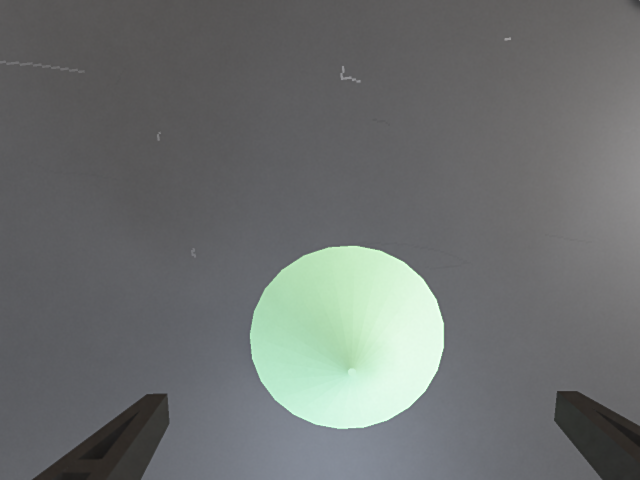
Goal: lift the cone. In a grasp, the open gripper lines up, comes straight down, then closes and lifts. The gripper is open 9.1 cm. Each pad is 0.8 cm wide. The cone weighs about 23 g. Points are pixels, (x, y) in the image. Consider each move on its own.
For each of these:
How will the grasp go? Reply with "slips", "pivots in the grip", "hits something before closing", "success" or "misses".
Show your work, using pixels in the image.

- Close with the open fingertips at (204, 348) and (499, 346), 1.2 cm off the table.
Way in: clear.
The fingers overlap it by 1.0 cm from their tips.
They meet a corner or a slope.
That's too steep for friction to hold.
Answer: slips

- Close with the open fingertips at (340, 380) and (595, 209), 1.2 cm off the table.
Way in: a finger hits the cone at (333, 380).
Answer: hits something before closing
